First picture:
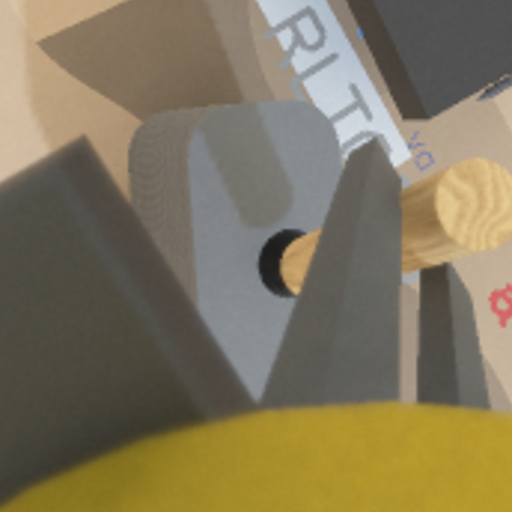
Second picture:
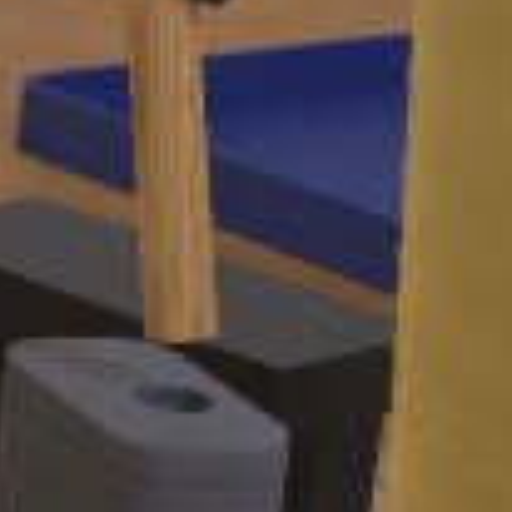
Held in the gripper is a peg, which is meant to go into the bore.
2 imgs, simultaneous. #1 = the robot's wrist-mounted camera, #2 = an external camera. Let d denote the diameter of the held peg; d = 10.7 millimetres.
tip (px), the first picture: [311, 267]
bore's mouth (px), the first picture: [290, 263]
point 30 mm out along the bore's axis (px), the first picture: [356, 278]
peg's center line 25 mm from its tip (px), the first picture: [350, 252]
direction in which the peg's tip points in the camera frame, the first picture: [-0.30, 0.25, 0.92]
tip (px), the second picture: [181, 335]
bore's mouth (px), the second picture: [173, 398]
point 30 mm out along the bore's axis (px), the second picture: [196, 206]
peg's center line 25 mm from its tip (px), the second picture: [171, 170]
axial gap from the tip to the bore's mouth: 10 mm
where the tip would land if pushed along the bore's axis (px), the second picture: [173, 398]
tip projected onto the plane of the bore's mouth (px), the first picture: [291, 262]
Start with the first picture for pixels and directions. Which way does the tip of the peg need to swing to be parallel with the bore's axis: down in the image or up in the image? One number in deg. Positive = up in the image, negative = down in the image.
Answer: 8.1
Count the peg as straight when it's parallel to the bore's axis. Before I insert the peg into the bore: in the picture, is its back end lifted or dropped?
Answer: Lifted
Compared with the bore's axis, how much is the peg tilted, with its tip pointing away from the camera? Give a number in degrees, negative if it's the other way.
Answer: 8.9
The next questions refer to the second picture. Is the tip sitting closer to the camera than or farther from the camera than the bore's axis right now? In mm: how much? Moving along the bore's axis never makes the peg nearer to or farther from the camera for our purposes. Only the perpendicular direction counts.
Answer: 0 mm
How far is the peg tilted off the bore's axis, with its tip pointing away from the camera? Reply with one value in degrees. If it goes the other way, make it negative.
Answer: -6.4
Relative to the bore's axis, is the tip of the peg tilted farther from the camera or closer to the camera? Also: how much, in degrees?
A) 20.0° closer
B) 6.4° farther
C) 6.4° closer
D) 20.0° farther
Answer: C
